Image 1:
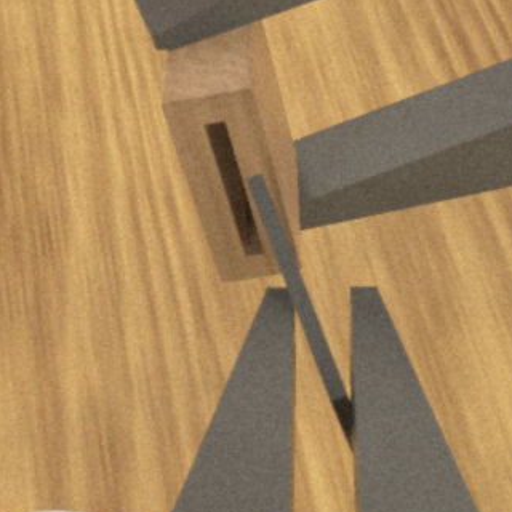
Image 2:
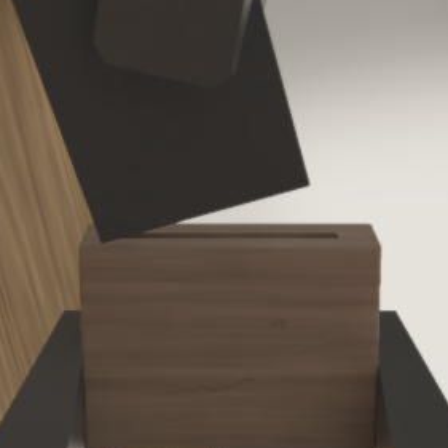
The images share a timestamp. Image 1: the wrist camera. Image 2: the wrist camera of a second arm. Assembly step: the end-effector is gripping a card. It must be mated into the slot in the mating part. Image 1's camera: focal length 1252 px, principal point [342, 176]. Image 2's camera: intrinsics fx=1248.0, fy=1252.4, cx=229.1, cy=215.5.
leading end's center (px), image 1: [271, 221]
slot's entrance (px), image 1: [235, 192]
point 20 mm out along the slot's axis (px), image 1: [234, 304]
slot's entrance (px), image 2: [230, 235]
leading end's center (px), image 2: [205, 211]
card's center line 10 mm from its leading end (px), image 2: [179, 131]
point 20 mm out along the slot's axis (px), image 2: [230, 60]
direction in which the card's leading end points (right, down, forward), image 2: [0.26, 0.85, 0.46]
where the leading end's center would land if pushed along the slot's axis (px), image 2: [205, 245]
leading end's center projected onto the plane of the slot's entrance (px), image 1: [271, 201]

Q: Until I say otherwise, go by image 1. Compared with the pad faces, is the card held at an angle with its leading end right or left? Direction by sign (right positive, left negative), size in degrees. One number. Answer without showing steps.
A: -19

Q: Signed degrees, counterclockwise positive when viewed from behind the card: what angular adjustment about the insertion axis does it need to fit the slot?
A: -2

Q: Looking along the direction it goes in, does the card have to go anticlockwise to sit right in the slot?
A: No

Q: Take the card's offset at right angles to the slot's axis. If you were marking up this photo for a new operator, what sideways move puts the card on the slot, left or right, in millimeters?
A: Left, 5 mm

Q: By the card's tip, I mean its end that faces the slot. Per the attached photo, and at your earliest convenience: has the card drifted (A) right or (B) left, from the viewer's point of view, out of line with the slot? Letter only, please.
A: A

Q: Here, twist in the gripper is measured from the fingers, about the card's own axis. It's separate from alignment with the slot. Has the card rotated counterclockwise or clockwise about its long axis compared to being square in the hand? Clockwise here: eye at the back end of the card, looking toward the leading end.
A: counterclockwise

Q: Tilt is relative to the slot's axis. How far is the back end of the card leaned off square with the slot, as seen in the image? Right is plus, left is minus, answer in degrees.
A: 17°

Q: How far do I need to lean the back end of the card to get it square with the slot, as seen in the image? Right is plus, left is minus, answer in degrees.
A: -17°

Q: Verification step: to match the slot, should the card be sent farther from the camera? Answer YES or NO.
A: NO

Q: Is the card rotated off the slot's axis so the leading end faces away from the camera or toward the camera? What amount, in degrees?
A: 12 degrees toward

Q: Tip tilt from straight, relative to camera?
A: 12° toward the camera.

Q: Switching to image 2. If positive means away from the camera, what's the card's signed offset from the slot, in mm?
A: -4 mm

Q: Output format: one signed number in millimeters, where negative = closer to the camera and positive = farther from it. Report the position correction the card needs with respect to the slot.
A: 4

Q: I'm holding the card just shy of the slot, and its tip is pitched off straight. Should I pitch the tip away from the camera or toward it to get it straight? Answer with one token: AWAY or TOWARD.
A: TOWARD

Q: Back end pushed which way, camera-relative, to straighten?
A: Away from the camera.
